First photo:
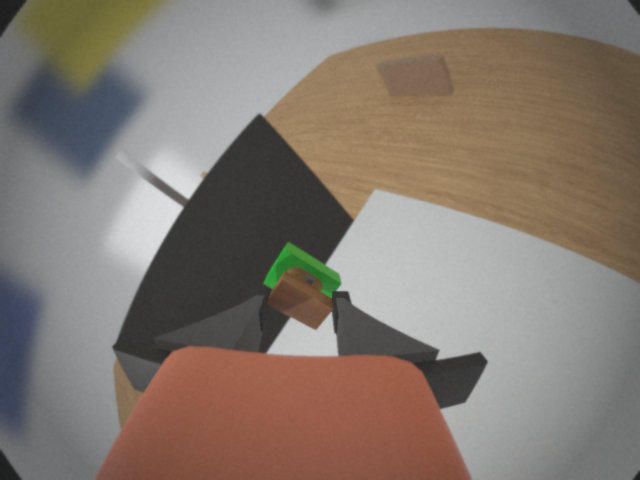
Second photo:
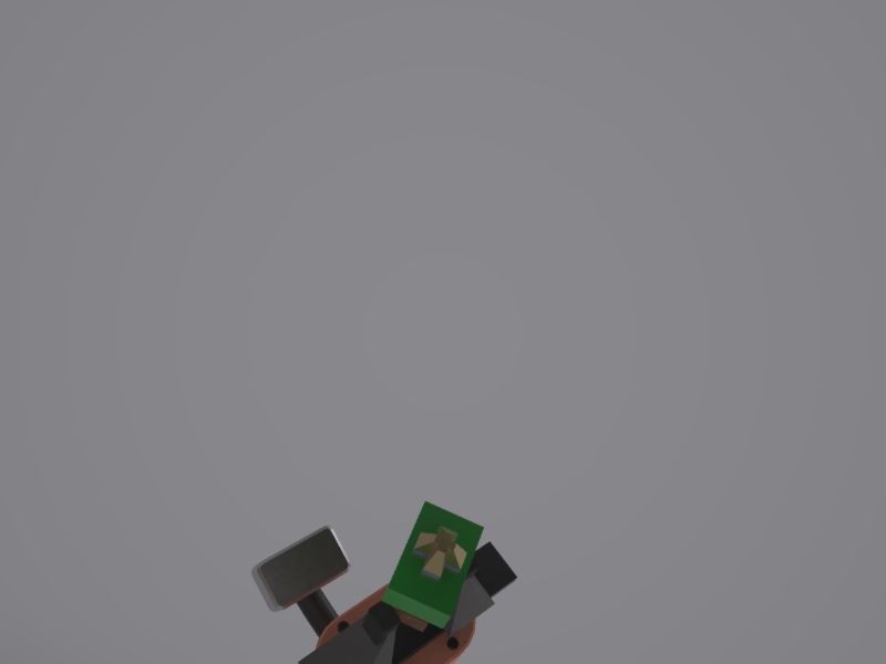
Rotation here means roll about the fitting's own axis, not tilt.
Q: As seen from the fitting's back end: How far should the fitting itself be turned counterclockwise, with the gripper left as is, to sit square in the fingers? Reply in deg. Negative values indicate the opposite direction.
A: 32
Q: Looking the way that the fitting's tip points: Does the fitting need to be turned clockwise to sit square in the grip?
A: No
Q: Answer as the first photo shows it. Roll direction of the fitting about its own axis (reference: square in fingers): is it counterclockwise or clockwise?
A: Clockwise
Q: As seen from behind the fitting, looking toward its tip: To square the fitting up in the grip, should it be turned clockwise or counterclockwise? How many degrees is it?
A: Counterclockwise, 32°
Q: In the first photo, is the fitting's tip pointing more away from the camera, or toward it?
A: Away
